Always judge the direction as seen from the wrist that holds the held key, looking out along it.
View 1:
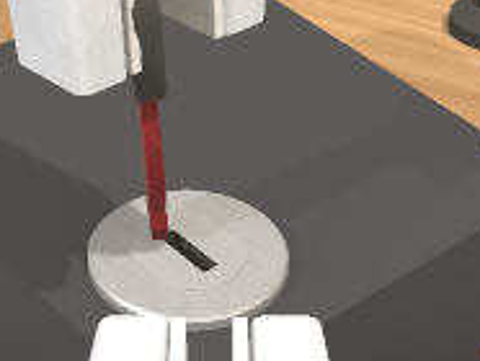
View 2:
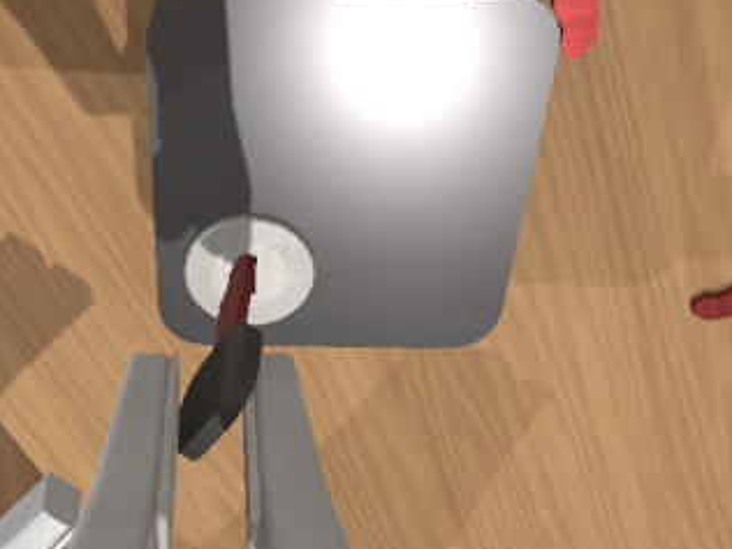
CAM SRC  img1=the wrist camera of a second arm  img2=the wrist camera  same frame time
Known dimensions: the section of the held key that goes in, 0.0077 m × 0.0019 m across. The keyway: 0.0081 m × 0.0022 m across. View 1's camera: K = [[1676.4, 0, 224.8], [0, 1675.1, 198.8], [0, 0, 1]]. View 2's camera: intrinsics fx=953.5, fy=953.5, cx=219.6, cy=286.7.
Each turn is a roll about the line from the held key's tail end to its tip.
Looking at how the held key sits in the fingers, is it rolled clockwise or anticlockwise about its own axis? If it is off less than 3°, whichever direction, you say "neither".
Clockwise
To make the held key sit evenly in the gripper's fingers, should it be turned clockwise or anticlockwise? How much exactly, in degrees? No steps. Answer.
32° anticlockwise
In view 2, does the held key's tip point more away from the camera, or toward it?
Away
